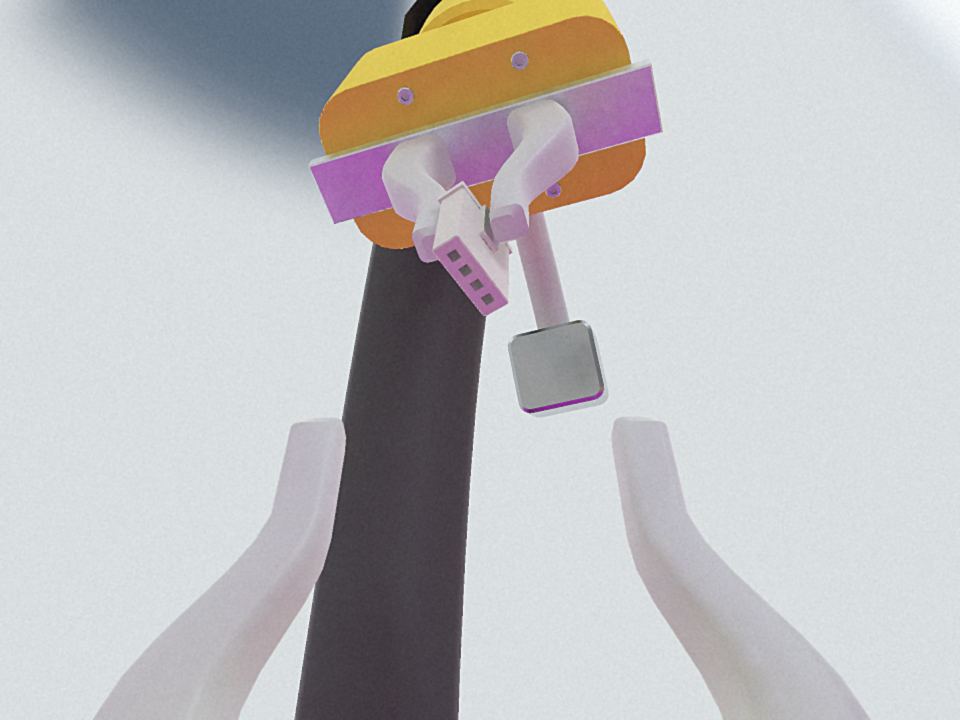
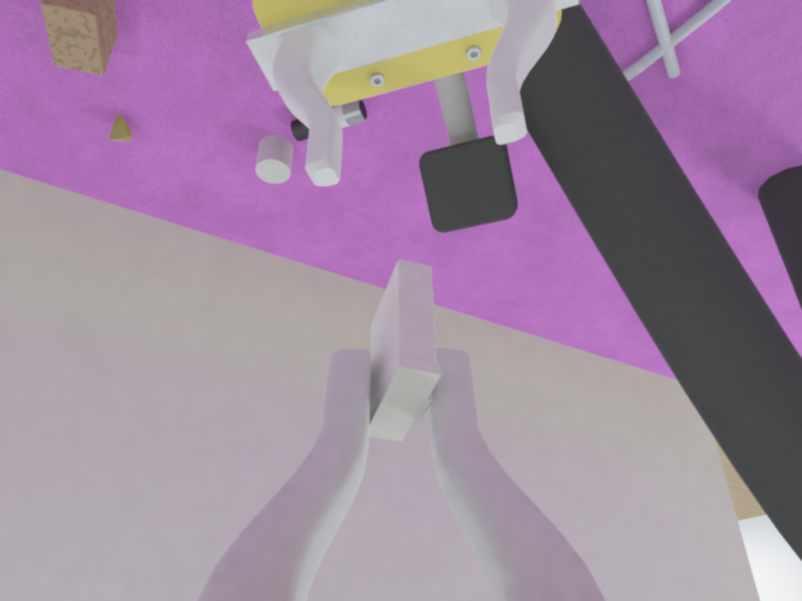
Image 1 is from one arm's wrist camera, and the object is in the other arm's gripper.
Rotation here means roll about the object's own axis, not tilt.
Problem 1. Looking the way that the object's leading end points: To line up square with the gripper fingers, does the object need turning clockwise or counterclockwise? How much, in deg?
counterclockwise, 18 degrees
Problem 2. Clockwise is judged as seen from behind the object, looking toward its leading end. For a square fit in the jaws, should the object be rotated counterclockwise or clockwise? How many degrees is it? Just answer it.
counterclockwise, 18 degrees
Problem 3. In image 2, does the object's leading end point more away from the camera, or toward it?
away
